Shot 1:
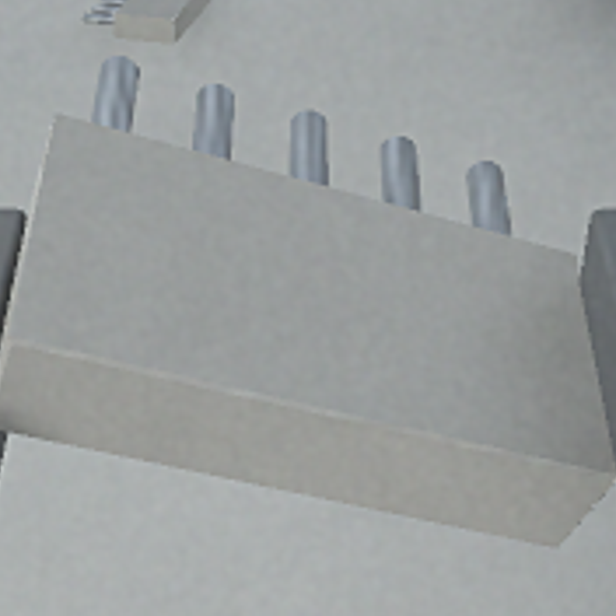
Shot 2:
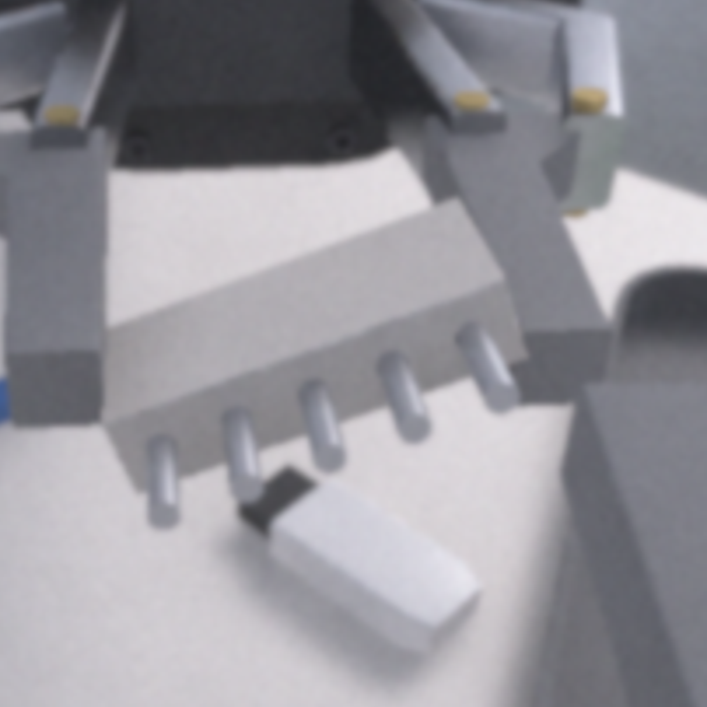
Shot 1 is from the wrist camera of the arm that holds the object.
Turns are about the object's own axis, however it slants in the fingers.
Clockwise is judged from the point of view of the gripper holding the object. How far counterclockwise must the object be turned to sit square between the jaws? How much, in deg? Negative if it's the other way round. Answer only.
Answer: 20
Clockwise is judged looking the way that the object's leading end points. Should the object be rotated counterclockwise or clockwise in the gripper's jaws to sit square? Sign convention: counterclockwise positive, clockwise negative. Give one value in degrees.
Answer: 20
